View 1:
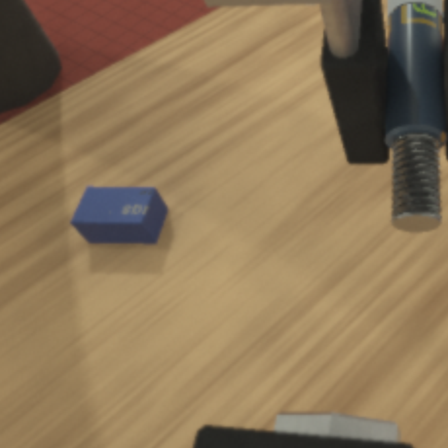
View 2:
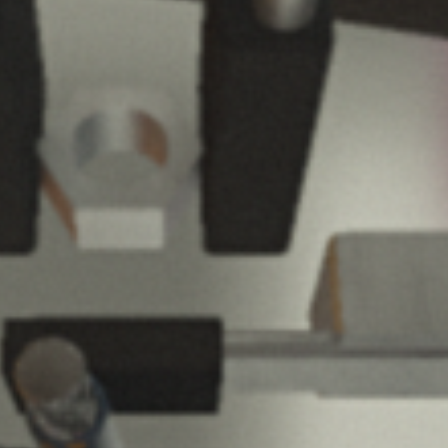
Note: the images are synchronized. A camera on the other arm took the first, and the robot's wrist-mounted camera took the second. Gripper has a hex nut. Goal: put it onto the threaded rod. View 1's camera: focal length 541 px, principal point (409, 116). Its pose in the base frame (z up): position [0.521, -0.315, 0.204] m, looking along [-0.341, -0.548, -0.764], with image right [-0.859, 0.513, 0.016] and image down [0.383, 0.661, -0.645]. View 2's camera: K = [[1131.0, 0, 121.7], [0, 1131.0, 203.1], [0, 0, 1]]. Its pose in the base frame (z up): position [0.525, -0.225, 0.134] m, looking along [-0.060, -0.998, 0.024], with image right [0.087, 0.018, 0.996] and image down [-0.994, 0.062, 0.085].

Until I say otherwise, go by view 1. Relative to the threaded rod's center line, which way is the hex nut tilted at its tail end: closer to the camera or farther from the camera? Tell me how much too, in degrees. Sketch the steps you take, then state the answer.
If it were straight, the hex nut would be seen about 88° from end-on
It's seen about 84° from end-on
Its tail end leans 88 - 84 = 4° closer to the camera, so its leading end points farther from the camera
Answer: 4° closer
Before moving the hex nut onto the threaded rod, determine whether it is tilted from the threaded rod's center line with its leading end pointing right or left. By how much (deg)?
5° right
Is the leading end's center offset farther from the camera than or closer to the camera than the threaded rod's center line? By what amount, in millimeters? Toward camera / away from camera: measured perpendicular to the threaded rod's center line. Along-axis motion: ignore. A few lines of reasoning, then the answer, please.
View 1: leading end at (342, 421), threaded rod at (416, 224)
View 2: leading end at (121, 189), threaded rod at (49, 370)
Let g be the gap along the axis, d the offset away from view 1's camera, and s the offset to the right in view 1
s ≈ -8.9 mm
In view 1 it looks 21.3 mm out along the axis: 0.94 g + 0.35 d + 0.02 s = 21.3
In view 2 it looks 12.6 mm across the axis (right is positive): -0.88 d - 0.48 s = 12.6
Solving: g = 26.4 mm, d = -9.5 mm
Answer: 9.5 mm closer
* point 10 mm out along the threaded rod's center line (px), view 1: (417, 291)
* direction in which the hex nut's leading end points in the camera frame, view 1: [0.08, -0.81, 0.58]
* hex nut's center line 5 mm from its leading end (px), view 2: (120, 158)
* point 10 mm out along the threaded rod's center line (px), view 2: (35, 338)
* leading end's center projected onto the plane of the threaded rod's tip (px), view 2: (141, 300)
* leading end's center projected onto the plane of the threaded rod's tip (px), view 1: (355, 198)
